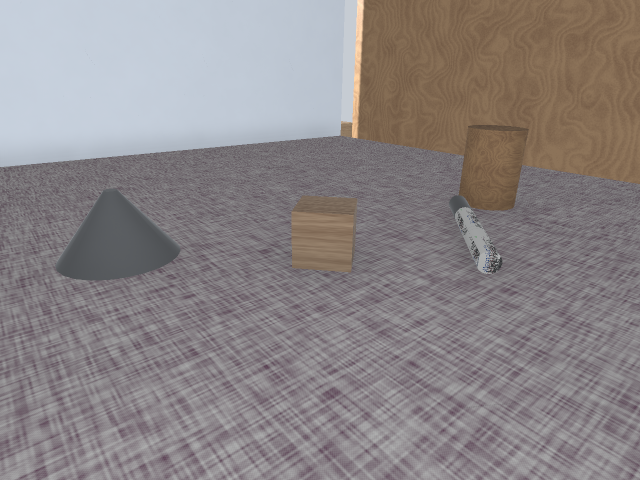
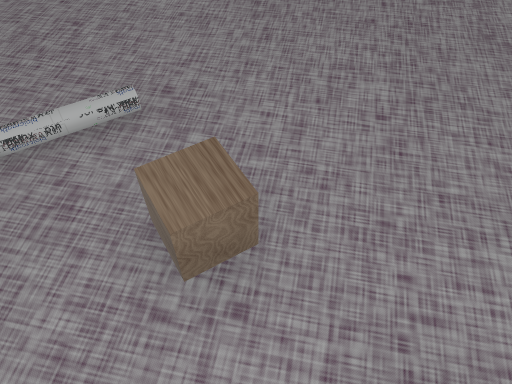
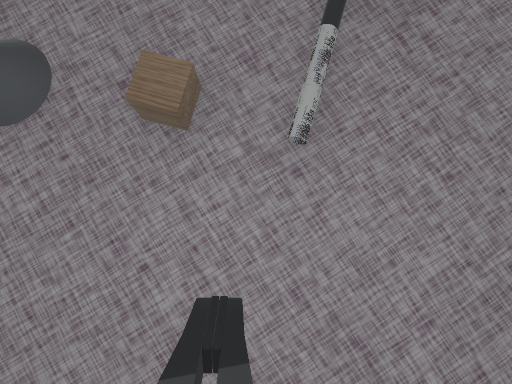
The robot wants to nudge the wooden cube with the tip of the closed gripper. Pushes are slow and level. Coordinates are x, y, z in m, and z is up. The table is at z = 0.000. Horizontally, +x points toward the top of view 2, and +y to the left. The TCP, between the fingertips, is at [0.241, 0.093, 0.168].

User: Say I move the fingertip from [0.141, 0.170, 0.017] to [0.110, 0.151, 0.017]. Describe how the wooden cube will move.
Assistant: It slides along with almost no turn.
